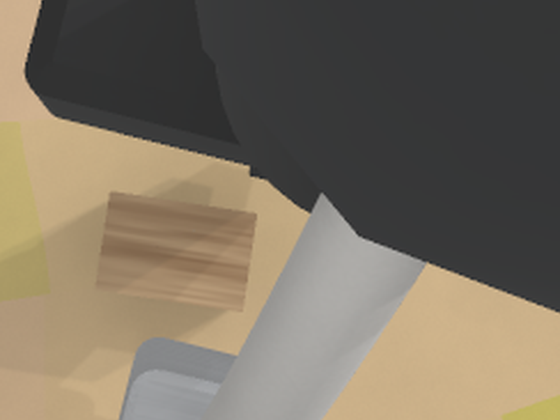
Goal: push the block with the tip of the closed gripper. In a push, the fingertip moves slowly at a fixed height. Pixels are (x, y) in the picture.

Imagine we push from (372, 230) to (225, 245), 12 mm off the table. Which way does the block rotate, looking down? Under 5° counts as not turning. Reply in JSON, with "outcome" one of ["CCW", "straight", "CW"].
{"outcome": "straight"}
